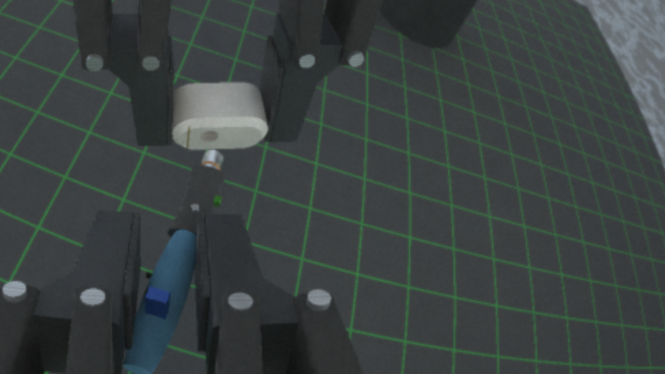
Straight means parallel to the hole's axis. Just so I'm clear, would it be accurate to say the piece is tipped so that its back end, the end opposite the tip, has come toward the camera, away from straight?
Yes

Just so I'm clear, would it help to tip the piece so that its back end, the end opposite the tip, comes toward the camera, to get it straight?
No

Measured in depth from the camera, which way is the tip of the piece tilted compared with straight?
Away from the camera

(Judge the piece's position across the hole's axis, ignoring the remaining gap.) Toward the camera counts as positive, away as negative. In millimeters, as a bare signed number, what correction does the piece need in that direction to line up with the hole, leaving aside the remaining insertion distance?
-3.0

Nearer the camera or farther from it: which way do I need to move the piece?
Farther from it.

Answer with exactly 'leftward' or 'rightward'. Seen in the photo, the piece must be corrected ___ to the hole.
leftward

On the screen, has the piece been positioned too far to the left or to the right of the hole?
It has been positioned too far to the right.

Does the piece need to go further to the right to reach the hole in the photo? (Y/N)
N

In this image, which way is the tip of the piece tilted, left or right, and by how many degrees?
Right, 18 degrees

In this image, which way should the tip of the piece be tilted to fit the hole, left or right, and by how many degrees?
Left, 18 degrees
